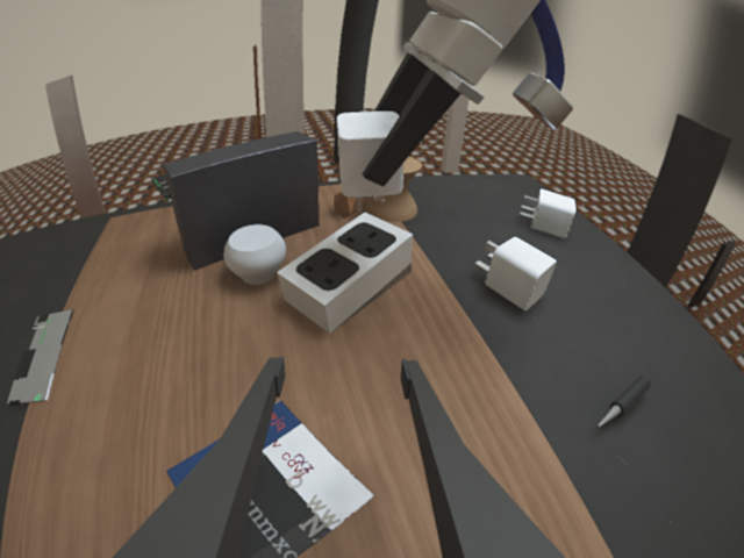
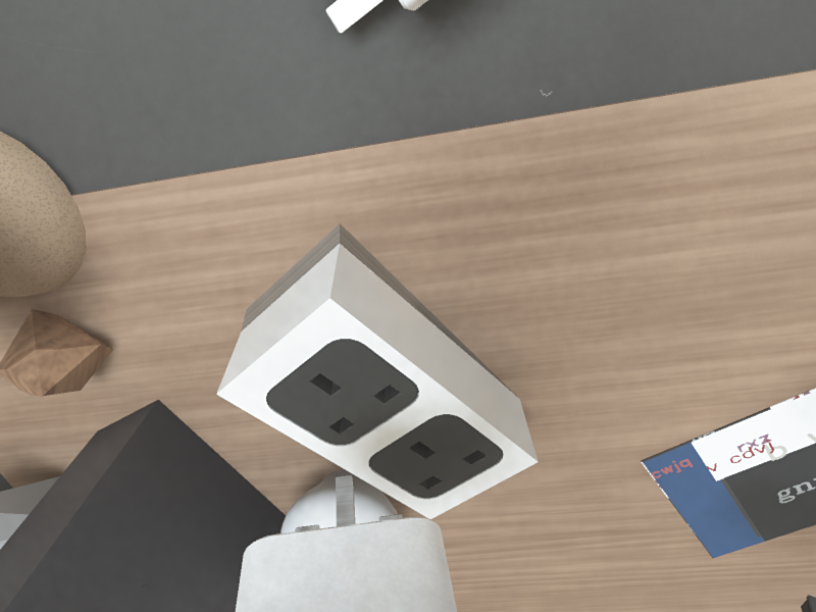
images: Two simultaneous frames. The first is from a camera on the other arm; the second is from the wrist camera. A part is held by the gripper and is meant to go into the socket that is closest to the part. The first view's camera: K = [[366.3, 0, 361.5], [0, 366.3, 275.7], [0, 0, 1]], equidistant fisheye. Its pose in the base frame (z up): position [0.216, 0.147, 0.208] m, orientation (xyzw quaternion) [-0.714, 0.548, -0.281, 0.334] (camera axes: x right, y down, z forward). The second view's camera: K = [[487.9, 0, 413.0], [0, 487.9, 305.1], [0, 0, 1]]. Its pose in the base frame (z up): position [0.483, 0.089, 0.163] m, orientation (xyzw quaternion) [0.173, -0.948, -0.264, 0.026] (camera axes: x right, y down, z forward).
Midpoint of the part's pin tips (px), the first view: (370, 200)
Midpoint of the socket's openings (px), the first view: (366, 238)
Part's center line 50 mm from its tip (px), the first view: (370, 143)
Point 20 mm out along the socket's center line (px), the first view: (365, 219)
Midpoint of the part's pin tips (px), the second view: (347, 502)
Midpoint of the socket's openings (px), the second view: (342, 397)
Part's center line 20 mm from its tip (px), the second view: (349, 582)
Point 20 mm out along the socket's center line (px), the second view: (337, 446)
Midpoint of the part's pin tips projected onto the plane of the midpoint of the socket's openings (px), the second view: (356, 389)
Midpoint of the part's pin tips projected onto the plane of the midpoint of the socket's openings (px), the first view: (371, 241)

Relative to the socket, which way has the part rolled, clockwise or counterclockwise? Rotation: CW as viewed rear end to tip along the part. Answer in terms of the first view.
Clockwise

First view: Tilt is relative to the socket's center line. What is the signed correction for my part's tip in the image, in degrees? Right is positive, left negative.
1.6°

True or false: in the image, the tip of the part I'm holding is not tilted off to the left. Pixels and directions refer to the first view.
False

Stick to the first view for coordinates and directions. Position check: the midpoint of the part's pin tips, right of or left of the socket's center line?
Right

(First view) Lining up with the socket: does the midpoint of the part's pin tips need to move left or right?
Left

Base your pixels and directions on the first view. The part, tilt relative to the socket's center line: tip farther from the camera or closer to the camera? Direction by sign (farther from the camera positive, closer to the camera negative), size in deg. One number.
5.8

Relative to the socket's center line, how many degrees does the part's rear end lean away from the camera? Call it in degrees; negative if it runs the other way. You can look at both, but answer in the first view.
-5.8

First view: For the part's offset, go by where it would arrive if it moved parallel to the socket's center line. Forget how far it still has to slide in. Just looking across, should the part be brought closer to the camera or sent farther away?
farther away

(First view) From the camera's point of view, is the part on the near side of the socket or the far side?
The near side.

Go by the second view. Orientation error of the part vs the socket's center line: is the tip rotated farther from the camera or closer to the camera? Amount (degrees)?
Farther, 1.9 deg

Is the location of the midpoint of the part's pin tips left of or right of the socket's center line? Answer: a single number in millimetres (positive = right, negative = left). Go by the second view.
4.1
